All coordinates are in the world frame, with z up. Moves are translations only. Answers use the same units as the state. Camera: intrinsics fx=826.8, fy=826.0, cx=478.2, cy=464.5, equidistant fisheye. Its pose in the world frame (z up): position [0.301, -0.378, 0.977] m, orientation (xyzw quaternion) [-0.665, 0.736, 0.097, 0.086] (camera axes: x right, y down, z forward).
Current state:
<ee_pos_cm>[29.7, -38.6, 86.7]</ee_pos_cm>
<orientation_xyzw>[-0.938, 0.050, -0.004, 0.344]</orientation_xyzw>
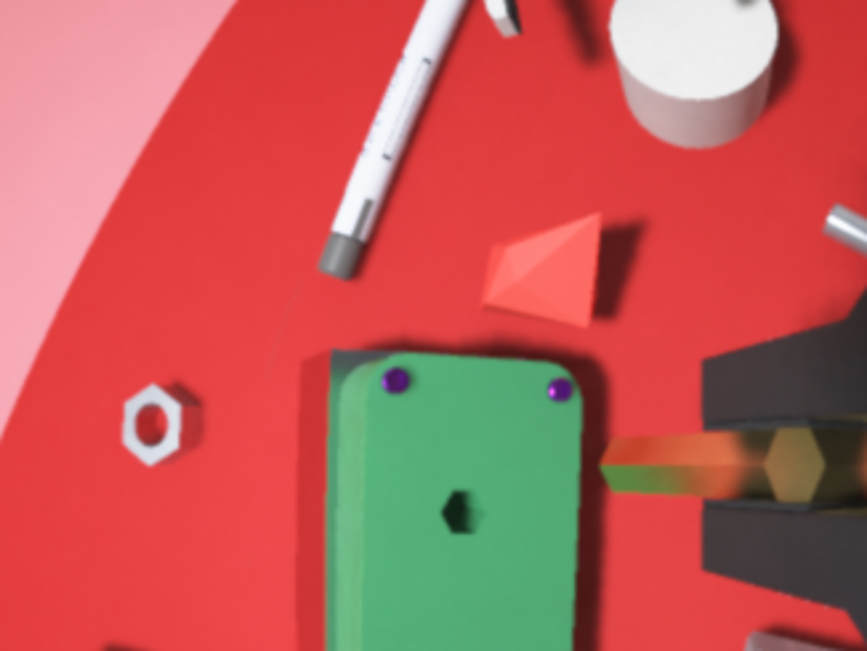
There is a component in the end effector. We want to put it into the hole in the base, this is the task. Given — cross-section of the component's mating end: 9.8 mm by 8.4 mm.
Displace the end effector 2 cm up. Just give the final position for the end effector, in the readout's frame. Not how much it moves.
[29.7, -38.6, 88.7]
